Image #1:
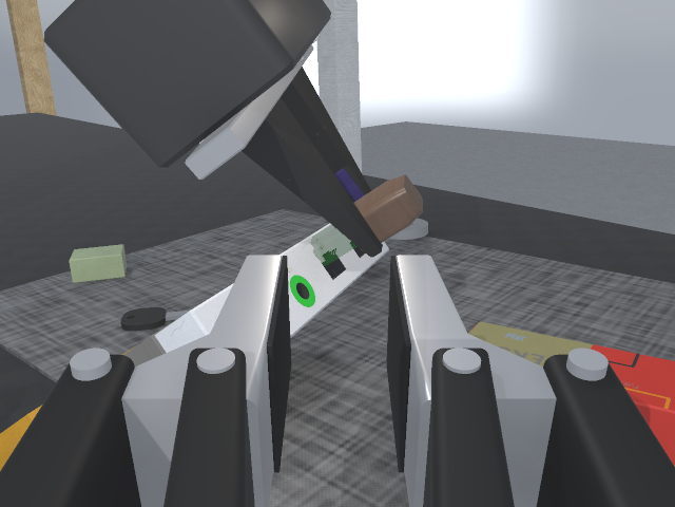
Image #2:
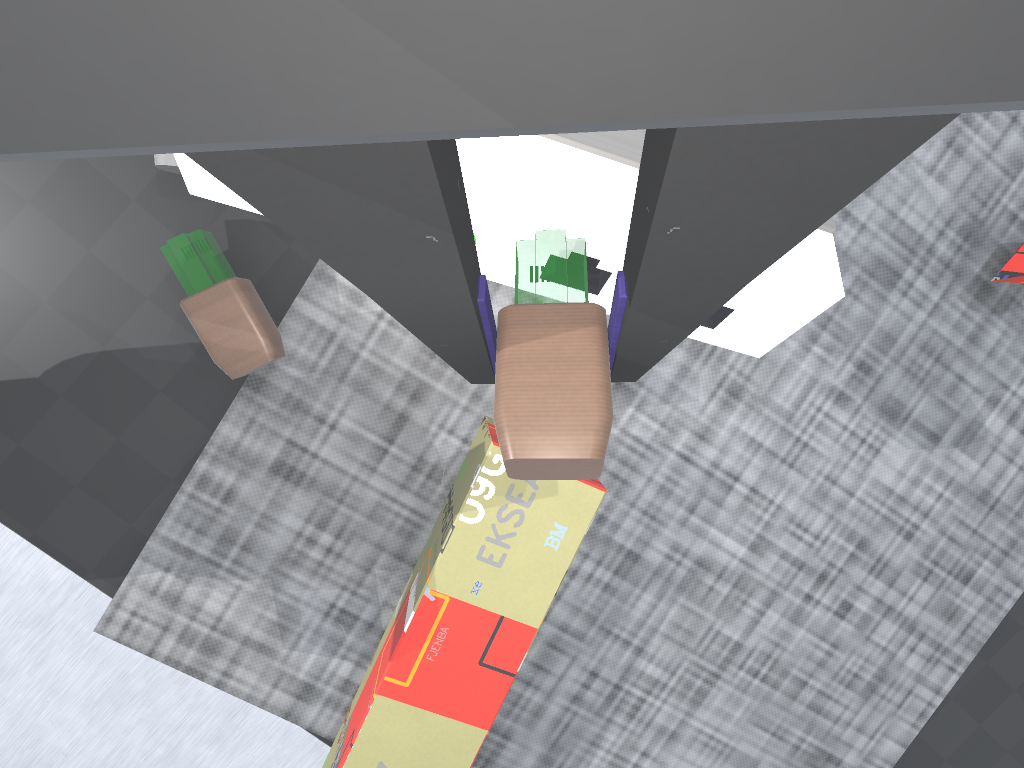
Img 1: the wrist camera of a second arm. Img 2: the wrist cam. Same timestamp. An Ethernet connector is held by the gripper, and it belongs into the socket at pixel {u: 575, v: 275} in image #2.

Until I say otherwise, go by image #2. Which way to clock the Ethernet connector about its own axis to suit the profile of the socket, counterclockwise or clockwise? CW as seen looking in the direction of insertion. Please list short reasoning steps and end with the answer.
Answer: Across its leading end, its midline runs from [517, 252] to [584, 250]
Matched to the socket, that would run from [518, 245] to [582, 257]
So it's rolled about 18° counterclockwise
Answer: clockwise
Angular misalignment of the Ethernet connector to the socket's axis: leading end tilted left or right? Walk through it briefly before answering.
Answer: Leading end at [550, 251]
30 mm back along its center line: [552, 411]
If it were straight, that would be at [526, 404]
The difference has a component of 27.3 px right
At about 6.83 px/mm, that's 27.3 / 6.83 = 4.0 mm
Its rear end leans asin(4.0 / 30) = 8° that way, so its leading end points left
Answer: left
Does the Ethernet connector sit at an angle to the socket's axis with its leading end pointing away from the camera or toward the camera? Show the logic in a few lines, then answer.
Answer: If it were straight, the Ethernet connector would be seen about 46° from end-on
It's seen about 50° from end-on
Its rear end leans 50 - 46 = 4° away from the camera, so its leading end points toward the camera
Answer: toward
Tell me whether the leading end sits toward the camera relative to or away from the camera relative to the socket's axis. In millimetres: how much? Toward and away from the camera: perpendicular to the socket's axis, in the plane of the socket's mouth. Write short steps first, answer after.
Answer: Image #2: leading end at [550, 251], socket at [575, 275]
Image #1: leading end at [320, 251], socket at [334, 266]
Let g be the gap along the axis, d the offset away from image #2's camera, and s the offset to the right in image #2
s ≈ -5.0 mm
In image #2 it looks -3.7 mm out along the axis: 0.75 g + 0.66 d + 0.02 s = -3.7
In image #1 it looks -6.9 mm across the axis (down is positive): 0.96 d - 0.28 s = -6.9
Solving: g = 2.8 mm, d = -8.6 mm
Answer: 8.6 mm toward
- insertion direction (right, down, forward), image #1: [-0.73, 0.47, 0.50]
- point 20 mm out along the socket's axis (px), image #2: [563, 364]
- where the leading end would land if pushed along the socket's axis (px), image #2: [552, 239]
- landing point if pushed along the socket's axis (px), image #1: [314, 255]
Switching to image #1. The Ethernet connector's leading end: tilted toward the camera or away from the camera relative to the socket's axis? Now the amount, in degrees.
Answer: 8° toward
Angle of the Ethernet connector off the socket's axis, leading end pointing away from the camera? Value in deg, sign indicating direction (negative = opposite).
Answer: -8
